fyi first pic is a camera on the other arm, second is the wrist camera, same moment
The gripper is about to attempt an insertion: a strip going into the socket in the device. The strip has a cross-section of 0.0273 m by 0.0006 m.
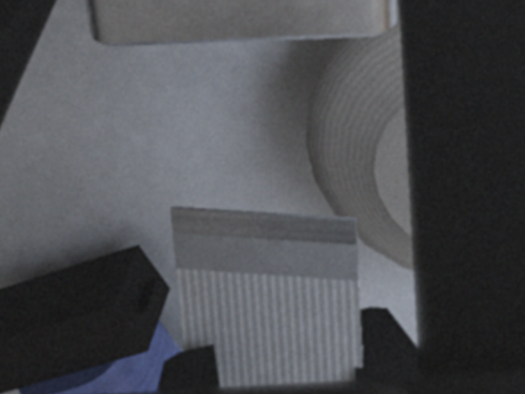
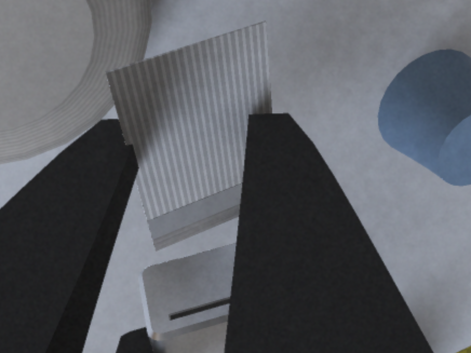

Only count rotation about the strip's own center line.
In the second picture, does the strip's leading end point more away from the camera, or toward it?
away
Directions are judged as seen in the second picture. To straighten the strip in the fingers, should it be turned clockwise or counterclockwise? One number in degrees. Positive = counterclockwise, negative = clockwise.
-25.6
